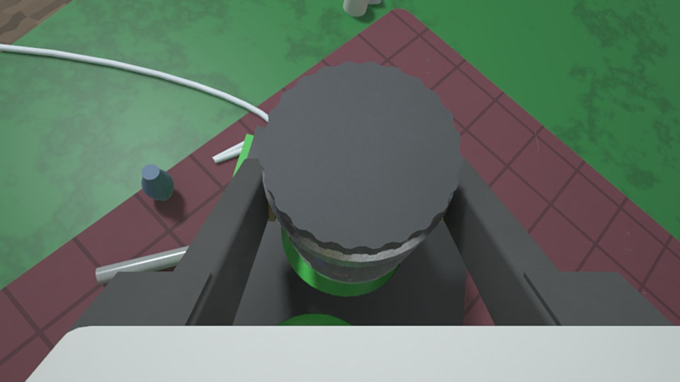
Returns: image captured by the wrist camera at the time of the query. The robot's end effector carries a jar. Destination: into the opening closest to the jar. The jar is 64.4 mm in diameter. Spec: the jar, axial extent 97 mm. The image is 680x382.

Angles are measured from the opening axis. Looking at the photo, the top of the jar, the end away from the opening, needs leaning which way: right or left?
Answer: right
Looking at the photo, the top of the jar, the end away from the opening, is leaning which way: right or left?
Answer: left
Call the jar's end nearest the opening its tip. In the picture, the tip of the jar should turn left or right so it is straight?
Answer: left
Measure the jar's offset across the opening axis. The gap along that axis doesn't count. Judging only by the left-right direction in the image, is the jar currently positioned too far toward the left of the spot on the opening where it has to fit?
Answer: No
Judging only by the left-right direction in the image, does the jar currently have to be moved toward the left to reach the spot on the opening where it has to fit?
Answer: Yes
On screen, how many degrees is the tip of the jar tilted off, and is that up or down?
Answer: 4.9°, up
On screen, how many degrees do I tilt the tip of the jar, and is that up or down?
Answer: 4.9°, down
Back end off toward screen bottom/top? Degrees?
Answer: Toward screen bottom, 4.9°
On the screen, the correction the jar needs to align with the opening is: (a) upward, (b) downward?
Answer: (b) downward
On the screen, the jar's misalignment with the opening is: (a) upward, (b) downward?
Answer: (a) upward
